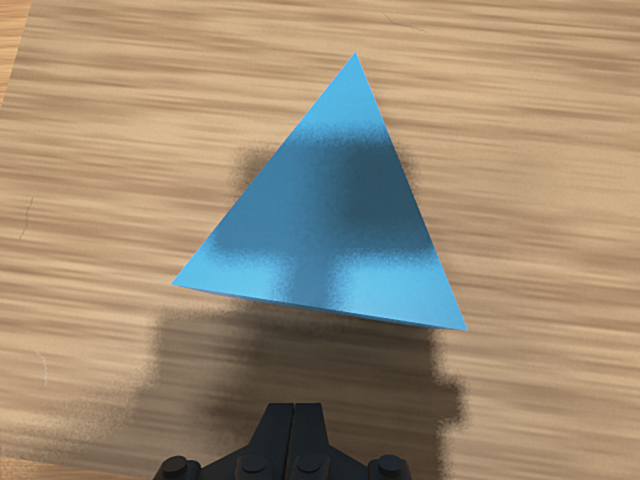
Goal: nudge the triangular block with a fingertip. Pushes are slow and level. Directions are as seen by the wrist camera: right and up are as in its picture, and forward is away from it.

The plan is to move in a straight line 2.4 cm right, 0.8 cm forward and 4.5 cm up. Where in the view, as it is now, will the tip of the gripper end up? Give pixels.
(385, 255)

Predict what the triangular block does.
It slides, and turns counterclockwise by about 25° (seen from above).
